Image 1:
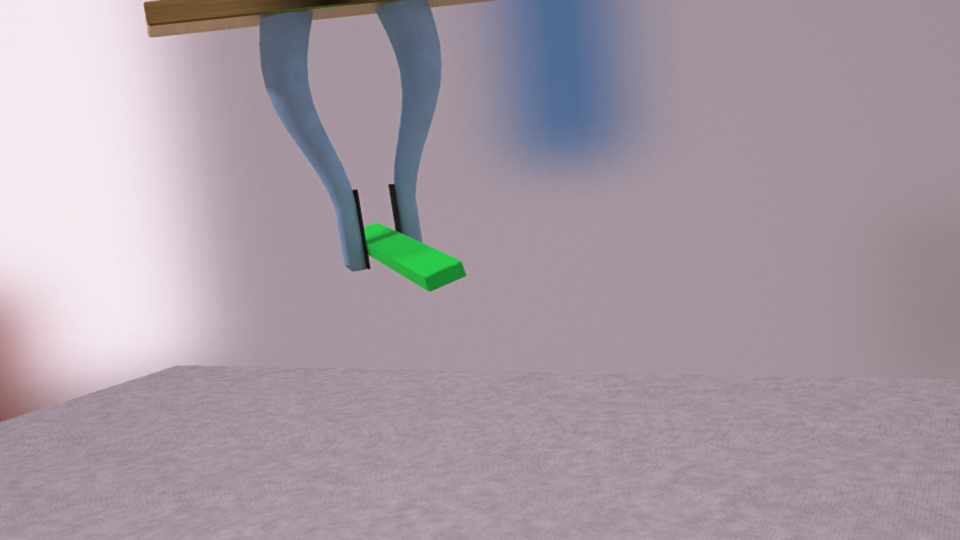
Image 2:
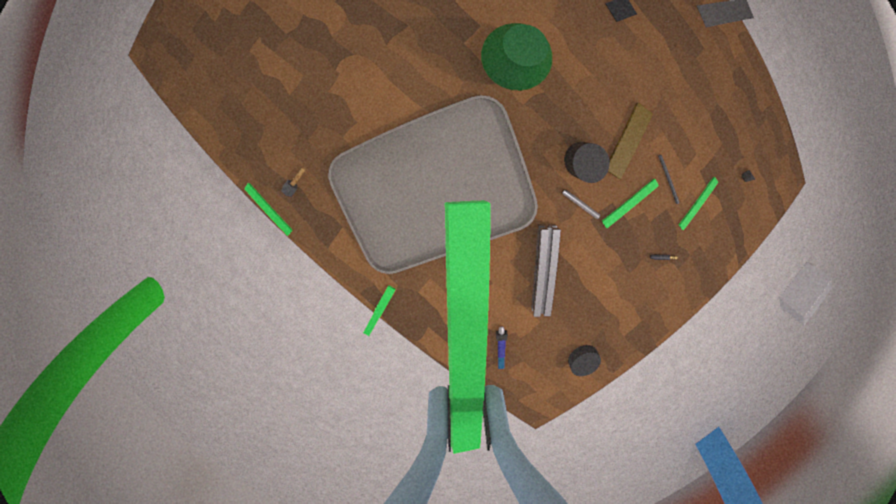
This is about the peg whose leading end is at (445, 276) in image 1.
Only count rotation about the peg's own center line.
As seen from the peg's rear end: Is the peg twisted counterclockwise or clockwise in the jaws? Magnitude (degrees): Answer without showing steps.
clockwise, 12.5 deg

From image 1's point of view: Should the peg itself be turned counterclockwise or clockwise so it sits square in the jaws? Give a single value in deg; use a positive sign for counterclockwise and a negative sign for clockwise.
-12.5

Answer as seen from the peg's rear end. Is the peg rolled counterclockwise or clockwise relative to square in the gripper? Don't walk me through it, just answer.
clockwise

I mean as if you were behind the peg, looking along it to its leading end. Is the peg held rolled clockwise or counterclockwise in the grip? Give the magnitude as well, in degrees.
clockwise, 12.5 deg
